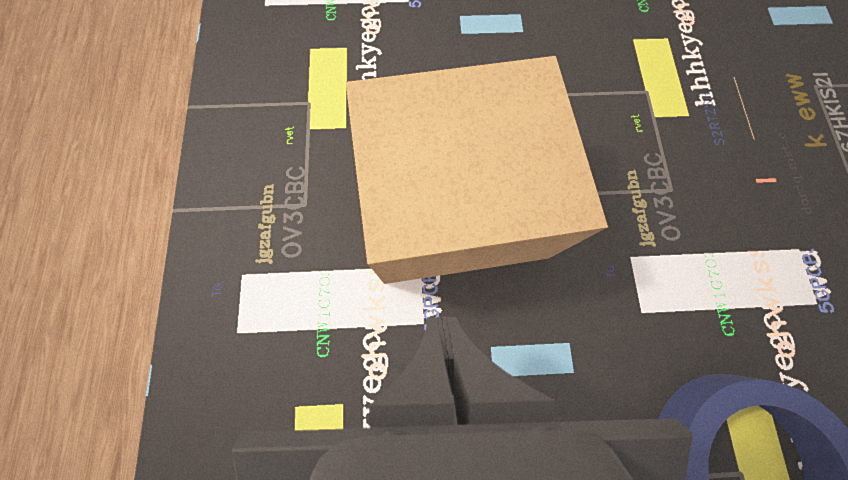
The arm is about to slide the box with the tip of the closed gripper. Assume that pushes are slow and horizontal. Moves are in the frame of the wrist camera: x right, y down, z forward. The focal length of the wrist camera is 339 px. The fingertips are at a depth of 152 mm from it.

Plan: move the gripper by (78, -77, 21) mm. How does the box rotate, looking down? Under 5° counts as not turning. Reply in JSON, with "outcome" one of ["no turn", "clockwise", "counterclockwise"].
{"outcome": "counterclockwise"}

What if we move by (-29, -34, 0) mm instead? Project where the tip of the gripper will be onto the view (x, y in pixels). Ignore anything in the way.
(377, 256)

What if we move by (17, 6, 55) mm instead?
(465, 317)
